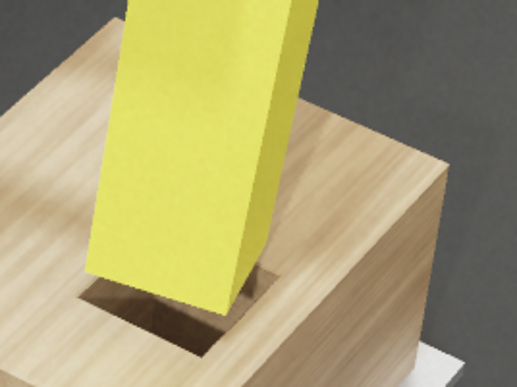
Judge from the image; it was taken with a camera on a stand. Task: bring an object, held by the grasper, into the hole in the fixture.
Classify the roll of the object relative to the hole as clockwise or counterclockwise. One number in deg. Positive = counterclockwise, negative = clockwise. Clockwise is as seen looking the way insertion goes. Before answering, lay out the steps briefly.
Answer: Across its tip, its midline runs from (108, 236) to (246, 278)
Matched to the hole, that would run from (116, 228) to (238, 287)
So it's rolled about 15° counterclockwise
Answer: 15
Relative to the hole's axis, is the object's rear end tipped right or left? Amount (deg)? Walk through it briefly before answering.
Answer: Tip at (176, 257)
50 mm back along its center line: (219, 34)
If it were straight, that would be at (190, 54)
The difference has a component of 27.2 px right
At about 5.31 px/mm, that's 27.2 / 5.31 = 5.1 mm
Its rear end leans asin(5.1 / 50) = 6° that way, so its tip points left
Answer: 6° right
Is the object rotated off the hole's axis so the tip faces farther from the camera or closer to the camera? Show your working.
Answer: Tip at (176, 257)
50 mm back along its center line: (219, 34)
If it were straight, that would be at (190, 54)
The difference has a component of 25.2 px farther from the camera
At about 3.27 px/mm, that's 25.2 / 3.27 = 7.7 mm
Its rear end leans asin(7.7 / 50) = 9° that way, so its tip points closer to the camera
Answer: Closer
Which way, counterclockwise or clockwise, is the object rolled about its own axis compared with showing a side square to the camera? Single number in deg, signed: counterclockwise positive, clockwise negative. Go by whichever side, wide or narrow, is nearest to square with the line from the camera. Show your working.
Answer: Across its tip, its midline runs from (108, 236) to (246, 278)
Square to the camera, that would run from (104, 243) to (248, 271)
So it's rolled about 12° clockwise
Answer: -12
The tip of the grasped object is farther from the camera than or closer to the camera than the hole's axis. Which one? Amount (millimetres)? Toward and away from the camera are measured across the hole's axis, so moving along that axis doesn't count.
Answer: 0.5 mm farther
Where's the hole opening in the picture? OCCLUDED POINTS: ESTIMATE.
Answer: (179, 285)
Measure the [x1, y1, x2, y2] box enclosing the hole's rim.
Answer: [77, 217, 279, 356]
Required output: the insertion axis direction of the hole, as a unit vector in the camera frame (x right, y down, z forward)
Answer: [-0.04, 0.63, 0.78]
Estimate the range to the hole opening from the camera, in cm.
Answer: 52.9 cm
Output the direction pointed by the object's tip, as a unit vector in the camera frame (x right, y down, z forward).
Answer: [-0.15, 0.73, 0.67]
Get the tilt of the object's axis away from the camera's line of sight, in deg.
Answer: 58
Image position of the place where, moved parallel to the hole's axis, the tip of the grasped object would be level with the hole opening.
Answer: (175, 283)
